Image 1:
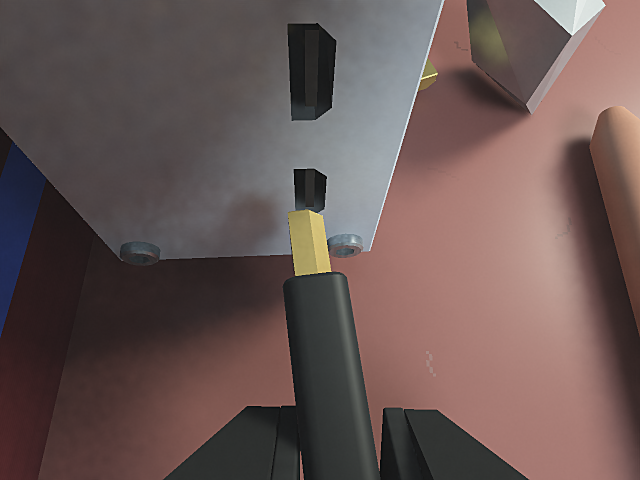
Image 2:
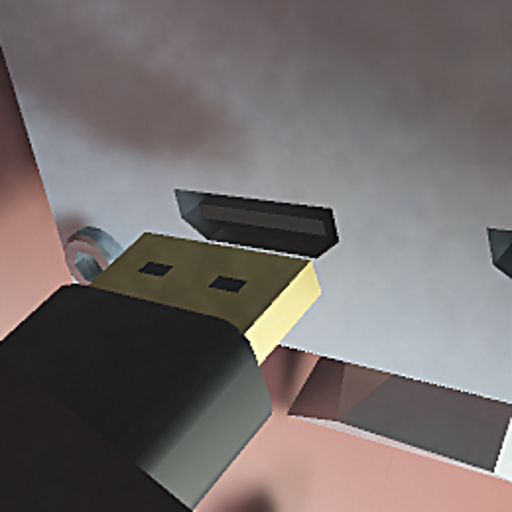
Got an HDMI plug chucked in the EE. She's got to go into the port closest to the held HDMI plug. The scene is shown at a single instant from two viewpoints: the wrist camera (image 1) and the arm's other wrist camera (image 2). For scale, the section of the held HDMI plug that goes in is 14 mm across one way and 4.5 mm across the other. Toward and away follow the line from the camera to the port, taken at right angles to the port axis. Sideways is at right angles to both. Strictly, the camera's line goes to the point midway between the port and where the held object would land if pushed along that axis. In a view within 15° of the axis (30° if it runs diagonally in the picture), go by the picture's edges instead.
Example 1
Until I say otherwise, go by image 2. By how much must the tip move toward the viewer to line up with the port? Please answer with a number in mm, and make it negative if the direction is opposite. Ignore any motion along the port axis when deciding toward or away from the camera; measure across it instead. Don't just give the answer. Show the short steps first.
Image 2: tip at x=232, y=268, port at x=253, y=223
Image 1: tip at x=305, y=231, port at x=310, y=194
Let g be the gap along the axis, d the offset away from image 2's camera, and s the offset downward in image 2
s ≈ 1.4 mm
In image 2 it looks 3.4 mm out along the axis: 0.71 g + 0.7 d - 0.01 s = 3.4
In image 1 it looks -0.9 mm across the axis (right is positive): 0.63 d + 0.77 s = -0.9
Solving: g = 7.9 mm, d = -3.1 mm
Answer: -3.1
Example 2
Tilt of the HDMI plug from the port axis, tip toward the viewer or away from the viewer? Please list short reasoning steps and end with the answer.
If it were straight, the HDMI plug would be seen about 48° from end-on
It's seen about 52° from end-on
Its back end leans 52 - 48 = 4° away from the viewer, so its tip points toward the viewer
Answer: toward
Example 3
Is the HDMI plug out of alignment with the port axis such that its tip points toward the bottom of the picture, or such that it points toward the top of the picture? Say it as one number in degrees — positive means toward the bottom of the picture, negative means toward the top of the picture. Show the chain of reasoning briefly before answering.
Tip at x=232, y=268
10 mm back along its center line: x=152, y=351
If it were straight, that would be at x=150, y=341
The difference has a component of 8.4 px toward the bottom of the picture
At about 15.59 px/mm, that's 8.4 / 15.59 = 0.5 mm
Its back end leans asin(0.5 / 10) = 3° that way, so its tip points toward the top of the picture
Answer: -3
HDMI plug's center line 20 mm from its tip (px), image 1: x=325, y=378
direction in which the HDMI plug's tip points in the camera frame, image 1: [-0.13, -0.91, 0.40]
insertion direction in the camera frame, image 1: [-0.05, -0.91, 0.41]
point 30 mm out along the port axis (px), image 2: x=0, y=444
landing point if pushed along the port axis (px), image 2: x=287, y=218
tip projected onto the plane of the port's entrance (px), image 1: x=303, y=183
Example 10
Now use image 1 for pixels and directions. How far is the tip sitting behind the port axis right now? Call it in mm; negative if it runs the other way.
-3.3
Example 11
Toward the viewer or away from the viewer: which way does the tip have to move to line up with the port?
away
